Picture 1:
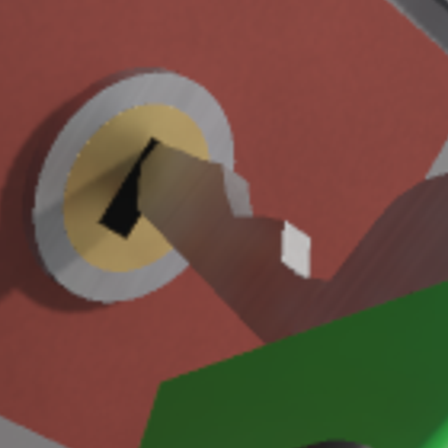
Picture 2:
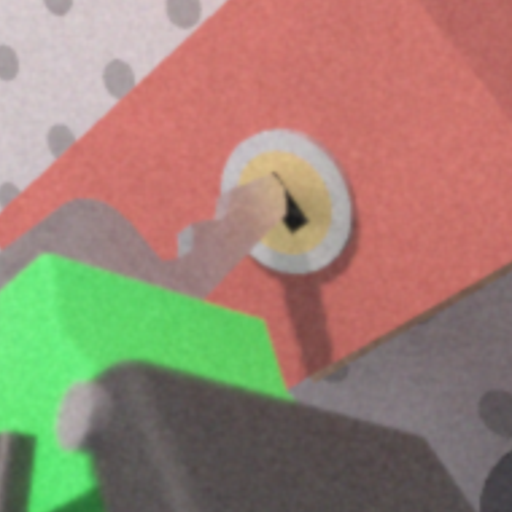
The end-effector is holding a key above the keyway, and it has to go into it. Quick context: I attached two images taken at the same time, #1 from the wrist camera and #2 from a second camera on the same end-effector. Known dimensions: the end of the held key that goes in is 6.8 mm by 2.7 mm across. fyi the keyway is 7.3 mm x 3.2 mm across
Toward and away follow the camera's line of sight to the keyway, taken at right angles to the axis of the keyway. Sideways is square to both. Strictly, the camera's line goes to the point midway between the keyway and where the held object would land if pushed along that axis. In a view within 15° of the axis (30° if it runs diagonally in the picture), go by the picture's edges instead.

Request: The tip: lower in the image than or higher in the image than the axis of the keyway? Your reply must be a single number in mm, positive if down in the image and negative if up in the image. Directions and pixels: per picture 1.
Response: -2

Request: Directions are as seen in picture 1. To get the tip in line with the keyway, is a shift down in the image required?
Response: yes

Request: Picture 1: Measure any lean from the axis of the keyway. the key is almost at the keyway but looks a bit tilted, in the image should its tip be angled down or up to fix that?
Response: its tip should be angled down.

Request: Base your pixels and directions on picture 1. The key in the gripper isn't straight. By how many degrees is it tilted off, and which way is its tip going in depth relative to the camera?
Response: 5°, tip away from the camera

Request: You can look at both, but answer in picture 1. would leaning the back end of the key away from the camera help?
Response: yes
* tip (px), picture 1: (162, 162)
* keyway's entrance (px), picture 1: (138, 188)
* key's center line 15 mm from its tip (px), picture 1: (256, 255)
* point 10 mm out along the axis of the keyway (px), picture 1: (220, 232)
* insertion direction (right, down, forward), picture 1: [-0.68, -0.21, 0.70]
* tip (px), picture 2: (271, 185)
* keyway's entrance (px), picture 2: (283, 202)
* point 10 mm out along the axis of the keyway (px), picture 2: (239, 225)
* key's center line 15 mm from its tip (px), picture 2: (210, 244)
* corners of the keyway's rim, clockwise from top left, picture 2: (257, 183), (274, 170), (310, 222), (291, 234)
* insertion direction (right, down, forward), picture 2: [0.63, -0.16, 0.76]
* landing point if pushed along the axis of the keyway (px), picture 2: (272, 184)
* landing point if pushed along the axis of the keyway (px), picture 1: (158, 160)

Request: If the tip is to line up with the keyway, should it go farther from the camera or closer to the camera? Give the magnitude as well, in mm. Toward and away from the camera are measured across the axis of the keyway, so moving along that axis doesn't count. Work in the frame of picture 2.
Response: 0 mm
